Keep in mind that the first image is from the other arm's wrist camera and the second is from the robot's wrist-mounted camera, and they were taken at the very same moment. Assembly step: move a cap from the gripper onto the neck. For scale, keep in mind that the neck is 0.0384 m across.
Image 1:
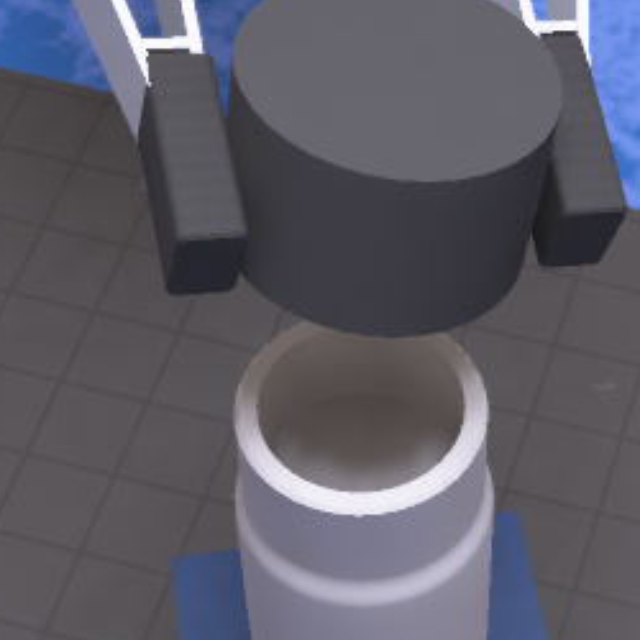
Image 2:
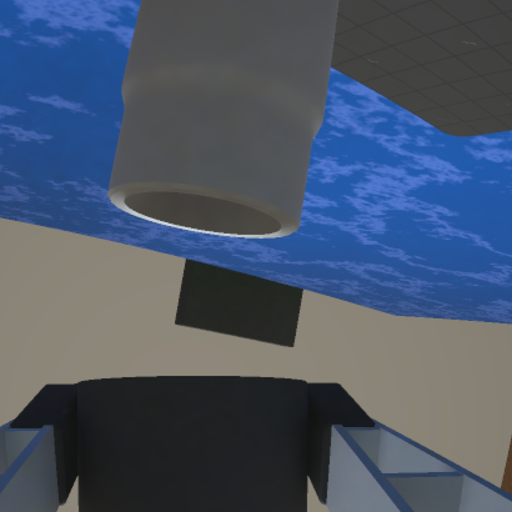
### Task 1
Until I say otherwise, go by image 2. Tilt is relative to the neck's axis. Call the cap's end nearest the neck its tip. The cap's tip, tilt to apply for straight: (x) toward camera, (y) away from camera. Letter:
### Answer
x
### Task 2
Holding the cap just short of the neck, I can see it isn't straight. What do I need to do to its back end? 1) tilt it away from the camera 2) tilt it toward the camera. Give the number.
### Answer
1
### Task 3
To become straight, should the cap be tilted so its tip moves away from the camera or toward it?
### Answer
It should be tilted so its tip moves toward the camera.
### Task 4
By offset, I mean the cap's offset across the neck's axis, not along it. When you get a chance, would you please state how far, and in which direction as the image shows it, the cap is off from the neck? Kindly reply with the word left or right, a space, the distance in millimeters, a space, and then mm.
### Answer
right 3.6 mm
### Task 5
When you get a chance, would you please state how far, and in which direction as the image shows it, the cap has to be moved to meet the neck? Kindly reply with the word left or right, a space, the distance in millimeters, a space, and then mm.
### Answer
left 3.6 mm
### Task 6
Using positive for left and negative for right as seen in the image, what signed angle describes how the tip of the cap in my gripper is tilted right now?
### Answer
10°
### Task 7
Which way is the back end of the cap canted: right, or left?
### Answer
It's canted right.
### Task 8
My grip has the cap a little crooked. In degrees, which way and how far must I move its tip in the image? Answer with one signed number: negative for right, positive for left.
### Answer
-10°
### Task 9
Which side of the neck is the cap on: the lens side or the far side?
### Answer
the lens side
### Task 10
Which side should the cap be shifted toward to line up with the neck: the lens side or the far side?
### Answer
the far side
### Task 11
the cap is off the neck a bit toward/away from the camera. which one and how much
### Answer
toward, 5.5 mm
